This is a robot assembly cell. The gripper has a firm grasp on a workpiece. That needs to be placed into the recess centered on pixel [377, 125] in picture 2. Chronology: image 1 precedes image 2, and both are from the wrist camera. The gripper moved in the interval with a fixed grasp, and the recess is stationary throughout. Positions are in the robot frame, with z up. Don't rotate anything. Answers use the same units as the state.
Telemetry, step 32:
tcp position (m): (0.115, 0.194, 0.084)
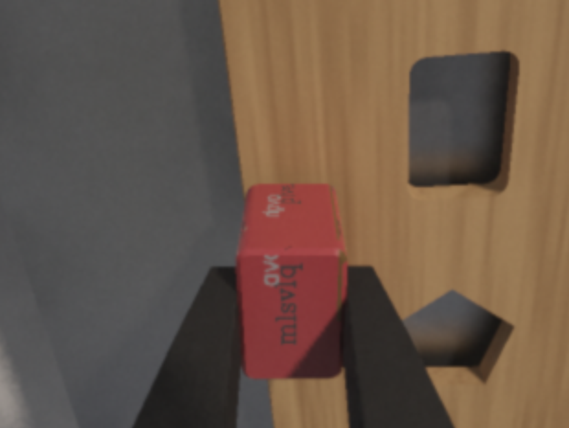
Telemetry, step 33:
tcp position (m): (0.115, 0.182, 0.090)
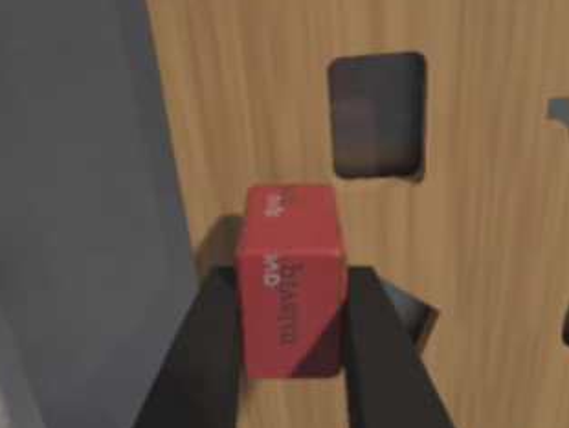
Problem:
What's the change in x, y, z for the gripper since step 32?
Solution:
(0.000, -0.012, 0.006)
